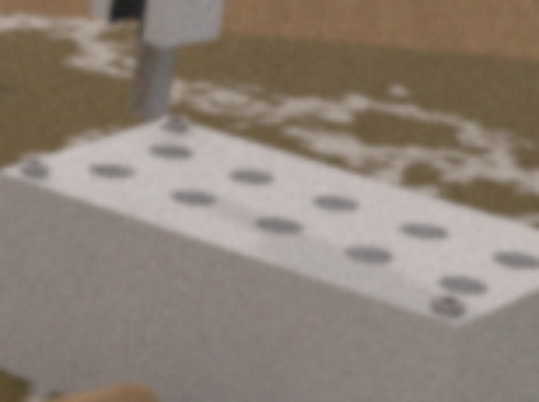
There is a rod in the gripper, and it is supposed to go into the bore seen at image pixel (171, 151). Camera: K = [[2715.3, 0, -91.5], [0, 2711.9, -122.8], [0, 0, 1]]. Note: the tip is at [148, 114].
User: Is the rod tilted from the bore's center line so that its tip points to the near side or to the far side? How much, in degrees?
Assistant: Far side, 2 deg
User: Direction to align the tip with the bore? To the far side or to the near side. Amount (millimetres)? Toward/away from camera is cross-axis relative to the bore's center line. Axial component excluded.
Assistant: Can't tell exactly from this view: somewhere between 4 mm to the far side and 15 mm to the far side. I'd look again from closer, or from another side.
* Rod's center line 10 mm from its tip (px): [154, 71]
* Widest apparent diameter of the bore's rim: 47 px
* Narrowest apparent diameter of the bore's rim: 14 px
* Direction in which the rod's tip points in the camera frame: [-0.09, 0.96, 0.25]
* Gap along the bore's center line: 12 mm
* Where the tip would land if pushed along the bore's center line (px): [144, 167]
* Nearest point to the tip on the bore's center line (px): [175, 99]
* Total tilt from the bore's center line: 3 deg
